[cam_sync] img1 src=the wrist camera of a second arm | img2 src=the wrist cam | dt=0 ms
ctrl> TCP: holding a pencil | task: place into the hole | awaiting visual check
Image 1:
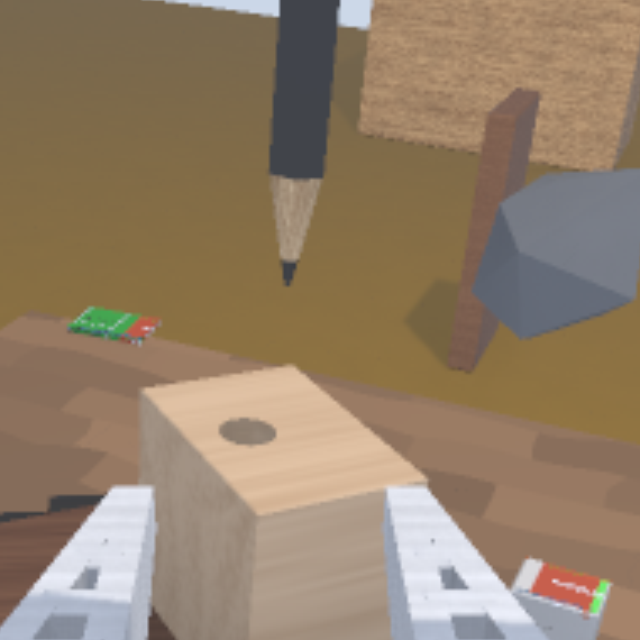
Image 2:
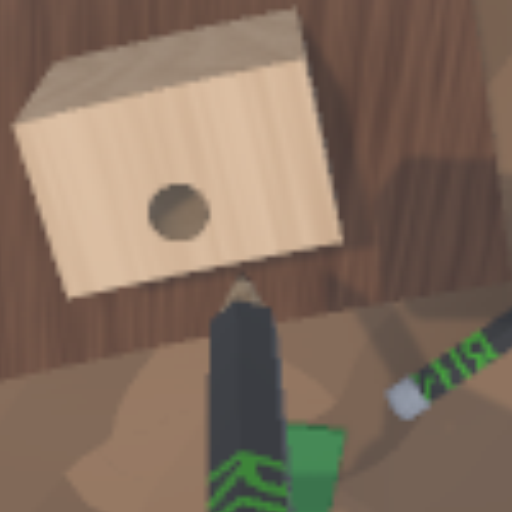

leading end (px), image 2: (242, 275)
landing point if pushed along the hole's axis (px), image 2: (244, 202)
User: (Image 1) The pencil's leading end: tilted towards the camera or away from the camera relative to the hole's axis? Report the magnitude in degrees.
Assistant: away, 1°
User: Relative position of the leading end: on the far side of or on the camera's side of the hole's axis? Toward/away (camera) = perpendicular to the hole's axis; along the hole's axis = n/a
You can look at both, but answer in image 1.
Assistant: camera's side
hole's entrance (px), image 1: (247, 431)
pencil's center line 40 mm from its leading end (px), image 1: (307, 34)
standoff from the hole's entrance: 33.9 mm
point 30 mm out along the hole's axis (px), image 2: (167, 277)
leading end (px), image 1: (287, 285)
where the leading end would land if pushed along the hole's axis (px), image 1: (273, 460)
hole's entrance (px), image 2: (178, 213)
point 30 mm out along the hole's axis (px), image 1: (257, 282)
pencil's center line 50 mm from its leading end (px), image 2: (248, 442)
